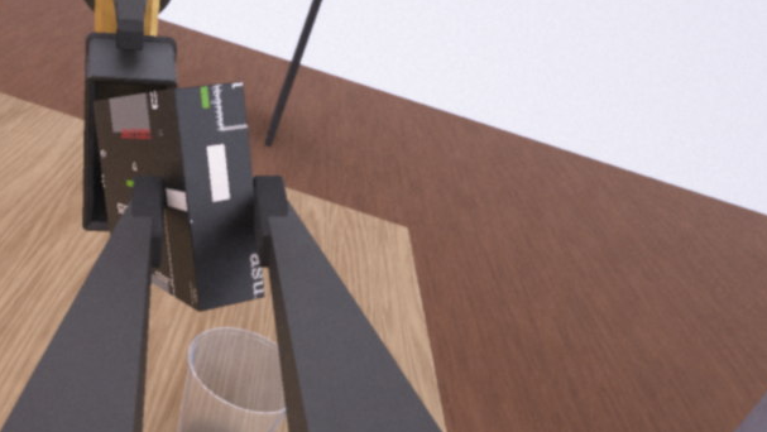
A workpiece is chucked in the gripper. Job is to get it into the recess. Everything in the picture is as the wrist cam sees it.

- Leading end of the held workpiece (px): (128, 177)
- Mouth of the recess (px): (127, 160)
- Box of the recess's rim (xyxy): [91, 85, 167, 226]
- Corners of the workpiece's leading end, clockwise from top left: (92, 101), (143, 96), (162, 249), (112, 259)
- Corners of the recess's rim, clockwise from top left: (94, 85), (167, 89), (155, 226), (91, 224)
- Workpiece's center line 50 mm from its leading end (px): (177, 187)
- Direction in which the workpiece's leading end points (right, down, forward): [-0.37, -0.07, 0.93]
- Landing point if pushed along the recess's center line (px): (128, 145)
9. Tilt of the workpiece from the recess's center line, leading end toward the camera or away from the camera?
Away
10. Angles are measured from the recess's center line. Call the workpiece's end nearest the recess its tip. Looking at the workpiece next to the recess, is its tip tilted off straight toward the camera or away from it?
Its tip is tilted off away from the camera.
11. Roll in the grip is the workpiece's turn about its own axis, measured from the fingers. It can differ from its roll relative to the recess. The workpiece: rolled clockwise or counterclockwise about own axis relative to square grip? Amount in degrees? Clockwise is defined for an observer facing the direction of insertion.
Counterclockwise, 7 deg
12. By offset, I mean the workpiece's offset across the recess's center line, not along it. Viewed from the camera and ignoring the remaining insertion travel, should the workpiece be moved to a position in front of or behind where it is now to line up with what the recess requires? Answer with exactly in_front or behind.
behind
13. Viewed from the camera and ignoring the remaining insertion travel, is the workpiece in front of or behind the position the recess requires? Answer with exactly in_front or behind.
in_front
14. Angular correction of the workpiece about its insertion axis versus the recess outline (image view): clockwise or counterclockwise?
clockwise
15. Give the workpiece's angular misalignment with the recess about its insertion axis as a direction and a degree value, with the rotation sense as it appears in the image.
anticlockwise 6 deg
